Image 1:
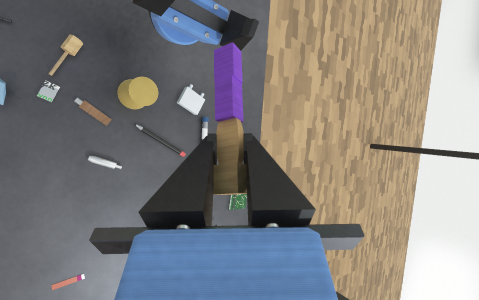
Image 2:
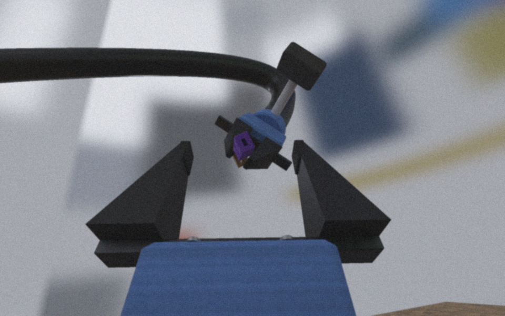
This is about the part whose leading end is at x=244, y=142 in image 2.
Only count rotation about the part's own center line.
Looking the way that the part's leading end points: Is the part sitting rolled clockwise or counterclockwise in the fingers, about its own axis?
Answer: counterclockwise

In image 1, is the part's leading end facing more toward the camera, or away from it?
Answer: away
